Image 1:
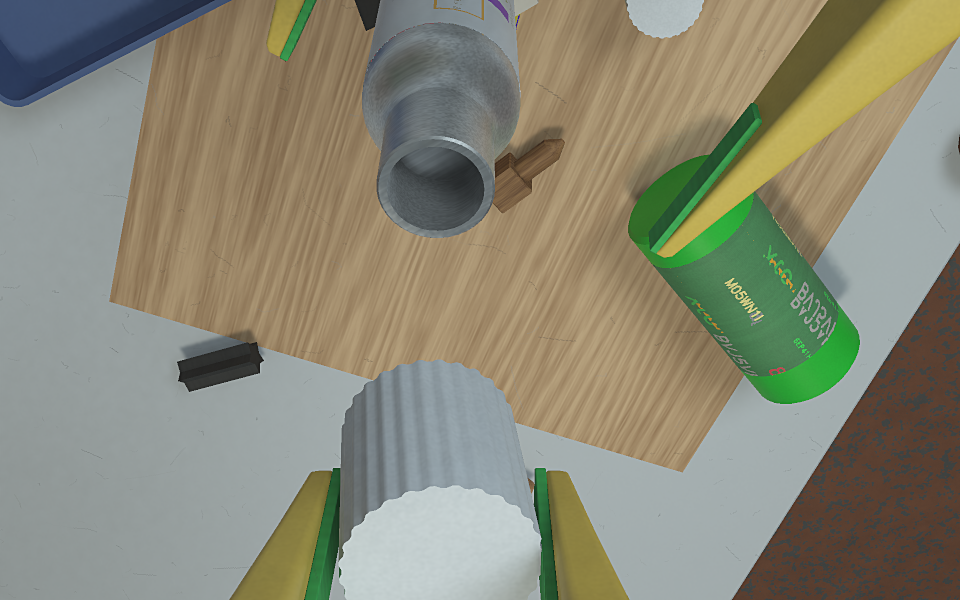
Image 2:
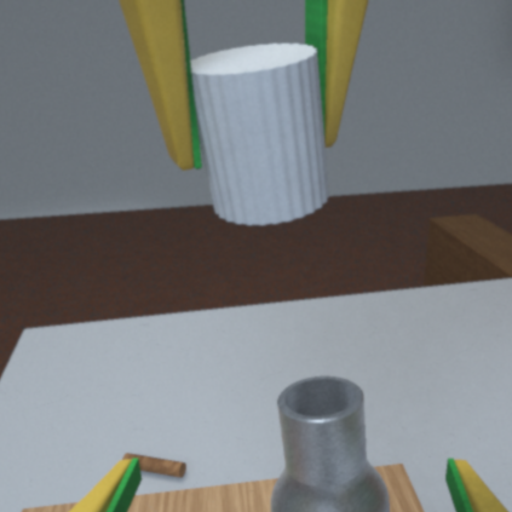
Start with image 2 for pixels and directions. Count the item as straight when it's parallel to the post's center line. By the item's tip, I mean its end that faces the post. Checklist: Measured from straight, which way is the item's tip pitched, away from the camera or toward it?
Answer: The tip is pitched 10° away from the camera.
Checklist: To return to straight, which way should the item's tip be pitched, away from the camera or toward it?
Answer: The tip should be pitched 10° toward the camera.
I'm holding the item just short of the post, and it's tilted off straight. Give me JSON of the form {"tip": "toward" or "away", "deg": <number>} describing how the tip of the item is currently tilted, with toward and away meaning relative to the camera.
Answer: {"tip": "away", "deg": 10}
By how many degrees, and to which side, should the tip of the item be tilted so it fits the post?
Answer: 2° to the left
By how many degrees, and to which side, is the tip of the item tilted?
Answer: 2° to the right
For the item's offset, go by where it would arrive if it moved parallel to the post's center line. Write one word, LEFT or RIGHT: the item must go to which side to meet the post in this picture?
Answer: RIGHT
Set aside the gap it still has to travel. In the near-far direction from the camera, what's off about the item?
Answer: It's too far from the camera.
